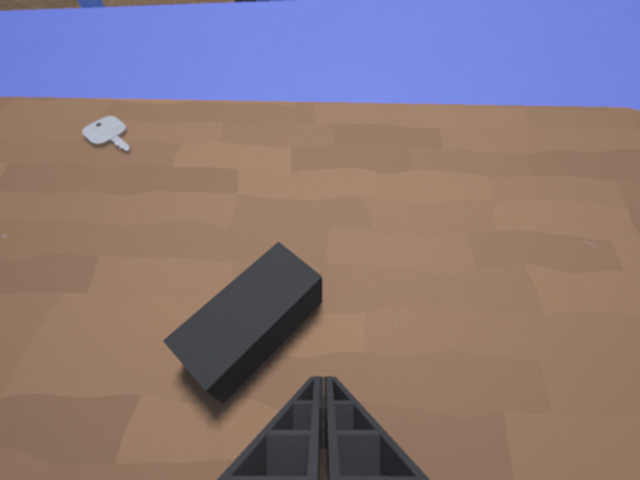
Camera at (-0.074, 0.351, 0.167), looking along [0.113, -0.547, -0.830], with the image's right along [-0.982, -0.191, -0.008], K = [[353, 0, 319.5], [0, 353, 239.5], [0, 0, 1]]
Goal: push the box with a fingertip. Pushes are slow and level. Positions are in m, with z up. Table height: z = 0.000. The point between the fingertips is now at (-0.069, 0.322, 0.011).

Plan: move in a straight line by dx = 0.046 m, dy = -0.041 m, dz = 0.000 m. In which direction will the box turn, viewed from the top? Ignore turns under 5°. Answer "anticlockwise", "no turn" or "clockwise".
anticlockwise

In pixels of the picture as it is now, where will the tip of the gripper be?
(246, 287)

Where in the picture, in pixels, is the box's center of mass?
(252, 319)

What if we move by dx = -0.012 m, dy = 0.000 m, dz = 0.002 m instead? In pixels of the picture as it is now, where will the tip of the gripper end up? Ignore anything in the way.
(351, 397)

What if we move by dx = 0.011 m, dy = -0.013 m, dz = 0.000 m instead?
(304, 357)

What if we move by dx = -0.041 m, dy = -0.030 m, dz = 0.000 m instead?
(425, 341)

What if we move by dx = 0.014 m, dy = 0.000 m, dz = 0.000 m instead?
(290, 386)

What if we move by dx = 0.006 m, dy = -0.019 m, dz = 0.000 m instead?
(316, 345)

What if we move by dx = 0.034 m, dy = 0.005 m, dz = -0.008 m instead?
(244, 392)

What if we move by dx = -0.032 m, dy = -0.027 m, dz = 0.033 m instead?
(422, 315)
